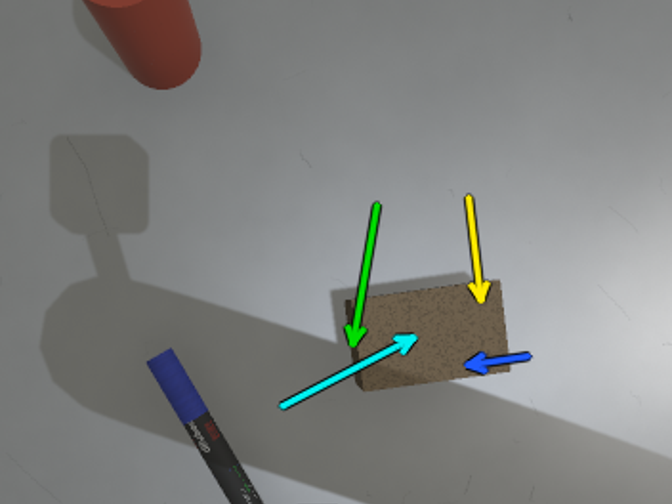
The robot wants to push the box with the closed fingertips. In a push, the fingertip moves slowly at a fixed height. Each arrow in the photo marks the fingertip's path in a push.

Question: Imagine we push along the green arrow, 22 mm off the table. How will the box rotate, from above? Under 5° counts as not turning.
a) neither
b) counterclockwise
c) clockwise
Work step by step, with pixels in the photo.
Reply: The push goes from (377, 205) to (353, 343).
In the photo, it goes mostly down.
The center of mass is at (423, 334).
The push's line passes left of the center of mass.
Pushing down, left of the center of mass, turns it counterclockwise.
Answer: b
